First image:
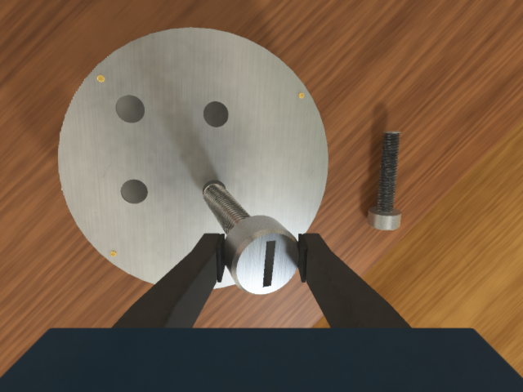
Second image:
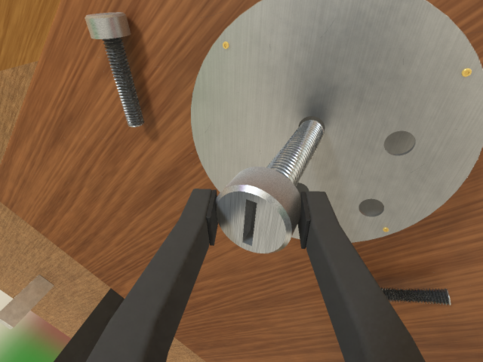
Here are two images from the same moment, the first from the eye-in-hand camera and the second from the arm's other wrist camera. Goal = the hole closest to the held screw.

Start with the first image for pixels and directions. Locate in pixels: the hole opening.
[214, 191]
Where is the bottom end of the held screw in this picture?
[214, 194]
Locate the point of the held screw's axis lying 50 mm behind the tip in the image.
[231, 216]
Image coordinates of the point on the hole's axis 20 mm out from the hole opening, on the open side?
[217, 197]
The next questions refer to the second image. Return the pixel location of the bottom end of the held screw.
[311, 132]
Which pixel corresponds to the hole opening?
[311, 128]
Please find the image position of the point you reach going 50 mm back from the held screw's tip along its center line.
[292, 160]
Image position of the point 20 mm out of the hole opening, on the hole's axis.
[308, 139]
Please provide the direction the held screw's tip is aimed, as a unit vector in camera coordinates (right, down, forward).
[0.43, -0.49, 0.76]
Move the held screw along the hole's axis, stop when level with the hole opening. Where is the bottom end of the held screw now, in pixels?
[312, 127]
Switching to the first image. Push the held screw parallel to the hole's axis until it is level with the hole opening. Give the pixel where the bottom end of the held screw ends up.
[213, 192]
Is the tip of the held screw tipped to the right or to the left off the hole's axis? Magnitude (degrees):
Left, 6°
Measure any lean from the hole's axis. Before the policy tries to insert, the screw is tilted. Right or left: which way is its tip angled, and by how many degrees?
Left, 6 degrees
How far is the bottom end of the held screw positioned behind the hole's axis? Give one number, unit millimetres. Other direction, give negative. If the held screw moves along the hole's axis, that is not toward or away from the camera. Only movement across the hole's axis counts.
0
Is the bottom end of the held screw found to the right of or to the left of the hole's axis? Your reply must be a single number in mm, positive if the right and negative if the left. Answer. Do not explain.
-1
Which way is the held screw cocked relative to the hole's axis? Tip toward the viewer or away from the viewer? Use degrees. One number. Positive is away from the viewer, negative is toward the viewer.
-6
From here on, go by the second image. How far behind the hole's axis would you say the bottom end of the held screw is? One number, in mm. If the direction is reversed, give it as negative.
-1
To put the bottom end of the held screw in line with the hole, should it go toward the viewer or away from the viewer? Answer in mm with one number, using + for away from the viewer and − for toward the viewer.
1
